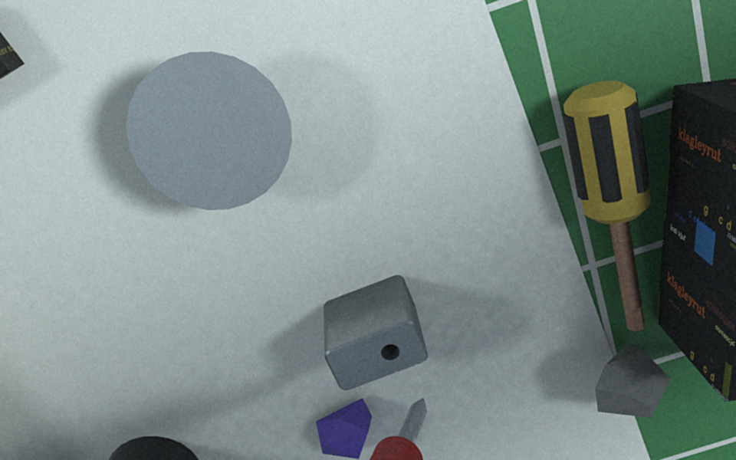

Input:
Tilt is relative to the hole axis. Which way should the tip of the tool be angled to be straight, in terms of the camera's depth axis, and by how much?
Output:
Toward the camera, 13.8°

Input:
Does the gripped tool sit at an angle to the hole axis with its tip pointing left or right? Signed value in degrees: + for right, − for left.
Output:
16.0

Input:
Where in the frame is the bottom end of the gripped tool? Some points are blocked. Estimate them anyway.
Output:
(423, 399)

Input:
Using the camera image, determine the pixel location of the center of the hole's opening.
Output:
(390, 352)

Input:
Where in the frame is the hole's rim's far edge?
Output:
(391, 360)

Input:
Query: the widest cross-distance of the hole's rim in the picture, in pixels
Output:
19 px

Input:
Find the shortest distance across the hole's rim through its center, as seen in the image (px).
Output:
16 px

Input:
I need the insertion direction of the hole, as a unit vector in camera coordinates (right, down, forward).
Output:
[-0.07, -0.39, 0.92]

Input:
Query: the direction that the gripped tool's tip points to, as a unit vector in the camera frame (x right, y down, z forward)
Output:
[0.25, -0.21, 0.95]

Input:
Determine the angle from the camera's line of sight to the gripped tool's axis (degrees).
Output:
27.3°

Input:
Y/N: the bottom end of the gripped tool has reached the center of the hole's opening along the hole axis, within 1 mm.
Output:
No

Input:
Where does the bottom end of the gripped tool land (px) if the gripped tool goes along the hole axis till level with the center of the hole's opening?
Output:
(412, 350)
